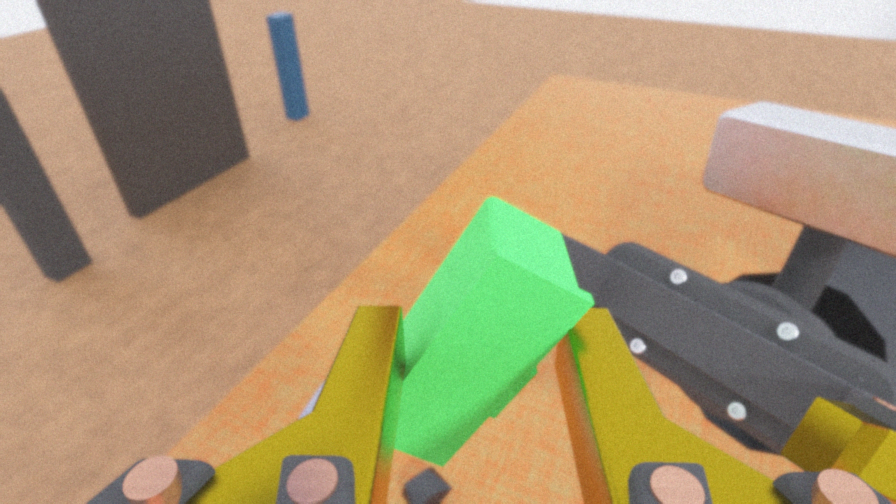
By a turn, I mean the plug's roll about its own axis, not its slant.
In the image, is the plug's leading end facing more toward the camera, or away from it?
Away

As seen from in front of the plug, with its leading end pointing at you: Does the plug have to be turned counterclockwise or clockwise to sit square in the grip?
Clockwise

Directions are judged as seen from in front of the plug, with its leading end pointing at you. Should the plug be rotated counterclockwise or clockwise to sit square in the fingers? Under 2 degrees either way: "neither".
Clockwise

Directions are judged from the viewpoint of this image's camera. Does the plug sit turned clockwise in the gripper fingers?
Yes
